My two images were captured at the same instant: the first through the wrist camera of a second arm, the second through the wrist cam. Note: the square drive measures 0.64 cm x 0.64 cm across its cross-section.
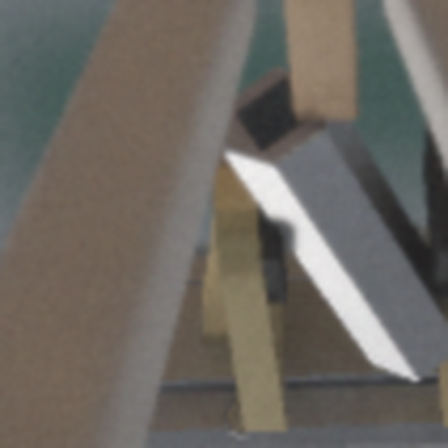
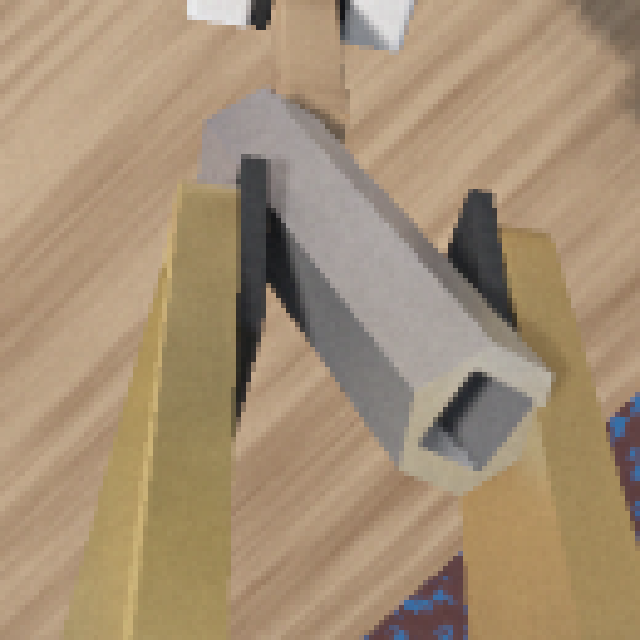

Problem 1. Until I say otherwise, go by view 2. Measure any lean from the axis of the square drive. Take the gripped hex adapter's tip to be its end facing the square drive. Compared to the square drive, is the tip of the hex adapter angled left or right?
Left.
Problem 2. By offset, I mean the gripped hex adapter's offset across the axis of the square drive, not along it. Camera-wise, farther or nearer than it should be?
Nearer
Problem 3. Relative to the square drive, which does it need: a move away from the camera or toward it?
away
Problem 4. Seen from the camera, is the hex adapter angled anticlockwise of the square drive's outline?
No
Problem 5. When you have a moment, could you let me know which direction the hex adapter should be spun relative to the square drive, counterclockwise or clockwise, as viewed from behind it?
Counterclockwise
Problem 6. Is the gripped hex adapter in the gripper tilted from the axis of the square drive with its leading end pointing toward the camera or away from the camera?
away
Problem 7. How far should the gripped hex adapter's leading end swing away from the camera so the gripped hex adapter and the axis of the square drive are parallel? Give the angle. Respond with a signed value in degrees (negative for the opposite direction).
-4
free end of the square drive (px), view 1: (325, 91)
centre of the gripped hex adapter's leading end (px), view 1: (274, 114)
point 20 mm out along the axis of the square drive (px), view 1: (330, 182)
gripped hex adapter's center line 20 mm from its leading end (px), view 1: (342, 218)
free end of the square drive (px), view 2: (310, 137)
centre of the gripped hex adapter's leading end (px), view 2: (255, 148)
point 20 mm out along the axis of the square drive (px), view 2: (318, 262)
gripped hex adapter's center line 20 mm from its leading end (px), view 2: (339, 251)
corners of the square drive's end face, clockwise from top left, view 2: (284, 104), (349, 115), (336, 170), (272, 160)
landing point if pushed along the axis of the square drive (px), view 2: (255, 127)
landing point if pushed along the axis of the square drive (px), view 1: (272, 95)
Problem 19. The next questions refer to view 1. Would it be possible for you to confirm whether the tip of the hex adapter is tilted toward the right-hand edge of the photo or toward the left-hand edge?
It is tilted toward the left-hand edge.
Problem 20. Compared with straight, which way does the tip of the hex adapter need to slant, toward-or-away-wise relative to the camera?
Toward the camera
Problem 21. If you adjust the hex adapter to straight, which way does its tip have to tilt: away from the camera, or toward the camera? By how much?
Toward the camera, 9 degrees
